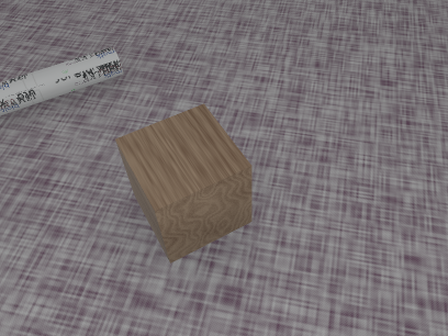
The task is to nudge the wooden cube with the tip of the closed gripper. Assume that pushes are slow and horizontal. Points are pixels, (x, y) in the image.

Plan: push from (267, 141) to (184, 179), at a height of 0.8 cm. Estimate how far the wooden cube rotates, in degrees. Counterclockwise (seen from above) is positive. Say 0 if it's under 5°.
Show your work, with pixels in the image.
In the image, it goes mostly left.
The center of mass is at (187, 182). Projected to the push's height, it's at (190, 198).
The push's line passes above the center of mass.
Pushing left, above the center of mass, turns it counterclockwise.
Answer: 28
